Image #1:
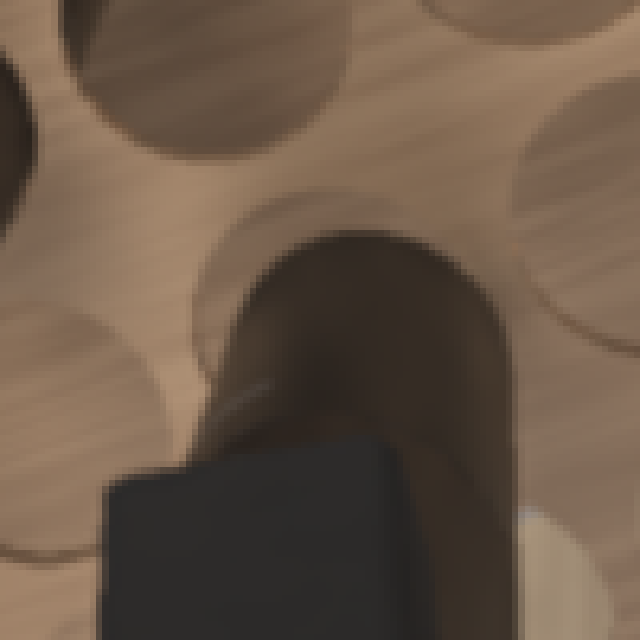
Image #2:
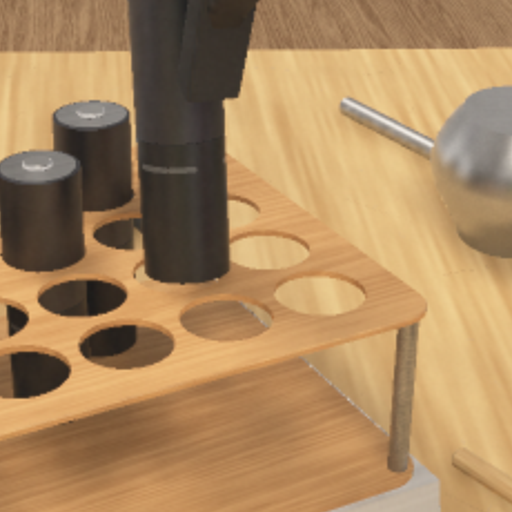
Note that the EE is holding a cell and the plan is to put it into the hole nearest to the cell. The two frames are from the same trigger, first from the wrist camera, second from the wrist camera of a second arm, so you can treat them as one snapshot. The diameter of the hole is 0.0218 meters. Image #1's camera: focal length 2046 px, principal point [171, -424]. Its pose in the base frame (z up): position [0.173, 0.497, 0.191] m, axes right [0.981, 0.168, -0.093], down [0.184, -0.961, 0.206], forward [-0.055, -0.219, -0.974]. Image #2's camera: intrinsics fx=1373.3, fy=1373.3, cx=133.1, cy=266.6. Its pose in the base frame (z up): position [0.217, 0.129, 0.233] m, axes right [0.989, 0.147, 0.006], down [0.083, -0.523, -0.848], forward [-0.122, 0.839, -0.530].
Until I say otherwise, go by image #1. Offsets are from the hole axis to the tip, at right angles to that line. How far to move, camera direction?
2 mm toward the camera.
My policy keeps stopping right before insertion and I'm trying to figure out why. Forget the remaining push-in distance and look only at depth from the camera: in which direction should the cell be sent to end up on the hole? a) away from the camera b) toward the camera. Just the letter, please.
b
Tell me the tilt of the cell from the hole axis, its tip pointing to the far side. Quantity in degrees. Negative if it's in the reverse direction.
+8
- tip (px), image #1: [369, 371]
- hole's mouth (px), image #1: [337, 328]
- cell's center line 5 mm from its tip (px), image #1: [365, 397]
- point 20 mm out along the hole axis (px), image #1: [323, 482]
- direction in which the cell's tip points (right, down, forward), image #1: [0.15, 0.01, 0.99]
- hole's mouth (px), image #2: [177, 271]
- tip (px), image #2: [187, 270]
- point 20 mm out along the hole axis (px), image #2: [176, 197]
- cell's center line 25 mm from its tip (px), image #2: [182, 171]
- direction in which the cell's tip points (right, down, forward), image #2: [0.06, 0.94, 0.34]
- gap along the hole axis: 2 mm
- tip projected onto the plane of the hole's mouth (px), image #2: [187, 275]
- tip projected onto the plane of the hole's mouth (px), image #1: [370, 360]
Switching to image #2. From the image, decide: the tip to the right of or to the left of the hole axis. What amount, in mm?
3 mm right
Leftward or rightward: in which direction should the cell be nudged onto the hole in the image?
Leftward
